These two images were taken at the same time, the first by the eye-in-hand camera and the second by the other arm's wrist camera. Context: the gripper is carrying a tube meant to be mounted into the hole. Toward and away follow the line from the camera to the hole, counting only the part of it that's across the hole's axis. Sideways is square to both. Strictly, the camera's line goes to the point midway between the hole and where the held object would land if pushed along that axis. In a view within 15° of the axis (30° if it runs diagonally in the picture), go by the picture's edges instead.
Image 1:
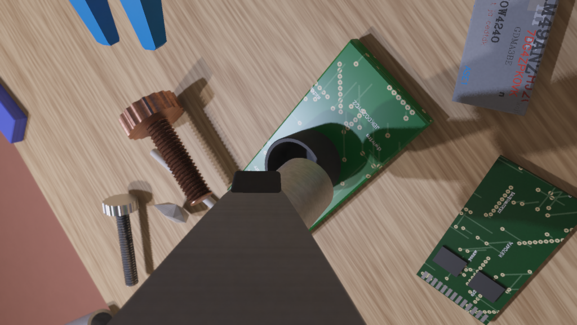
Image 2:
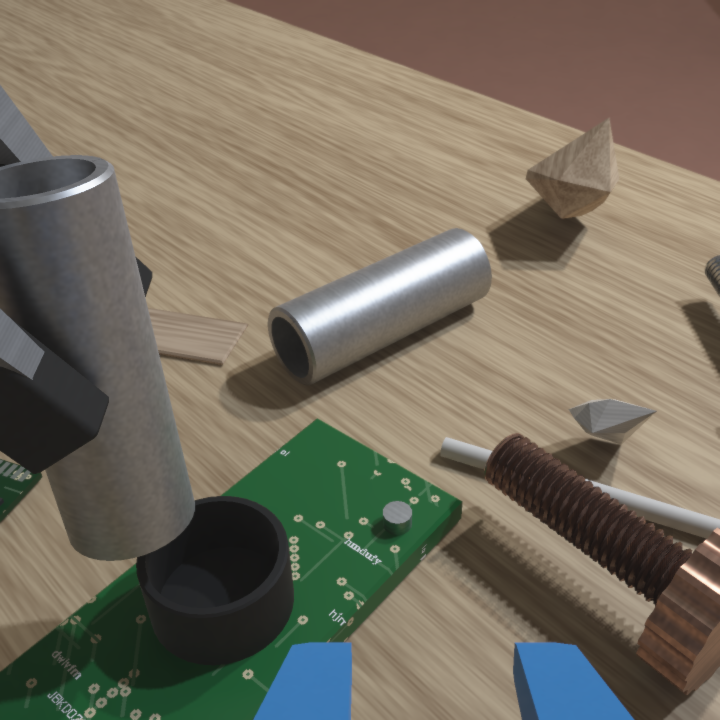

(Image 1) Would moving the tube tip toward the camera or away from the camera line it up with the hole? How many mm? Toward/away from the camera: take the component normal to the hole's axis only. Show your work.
Image 1: tip at (305, 185), hole at (292, 171)
Image 2: tip at (132, 517), hole at (212, 551)
Let g be the gap along the axis, d the offset away from image 1's camera, and s the offset downward in image 1
s ≈ 6.6 mm
In image 1 it looks -2.0 mm out along the axis: 0.62 g + 0.79 d - 0.03 s = -2.0
In image 2 it looks -11.4 mm across the axis (right is positive): 0.94 d - 0.33 s = -11.4
Solving: g = 9.6 mm, d = -9.8 mm
So: Away, 9.8 mm
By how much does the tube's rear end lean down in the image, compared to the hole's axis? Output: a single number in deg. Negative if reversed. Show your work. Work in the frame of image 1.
Tip at (305, 185)
10 mm back along its center line: (291, 200)
If it were straight, that would be at (289, 194)
The difference has a component of 5.6 px down in the image
At about 3.14 px/mm, that's 5.6 / 3.14 = 1.8 mm
Its rear end leans asin(1.8 / 10) = 10° that way, so its tip points up in the image
So: 10
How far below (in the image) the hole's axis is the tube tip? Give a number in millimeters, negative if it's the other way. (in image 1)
6.6
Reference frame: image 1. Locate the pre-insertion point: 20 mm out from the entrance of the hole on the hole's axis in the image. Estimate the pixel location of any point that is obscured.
(259, 188)
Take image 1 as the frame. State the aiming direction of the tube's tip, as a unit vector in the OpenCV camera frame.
[0.49, -0.43, 0.76]
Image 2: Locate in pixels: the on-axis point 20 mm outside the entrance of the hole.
(195, 469)
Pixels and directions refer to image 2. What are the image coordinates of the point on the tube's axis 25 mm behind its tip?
(94, 386)
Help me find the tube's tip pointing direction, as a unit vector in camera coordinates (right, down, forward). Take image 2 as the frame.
[0.09, 0.87, 0.49]
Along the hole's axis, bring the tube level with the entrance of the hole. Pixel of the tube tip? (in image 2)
(143, 554)
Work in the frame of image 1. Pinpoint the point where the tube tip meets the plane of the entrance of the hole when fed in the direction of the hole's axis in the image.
(319, 177)
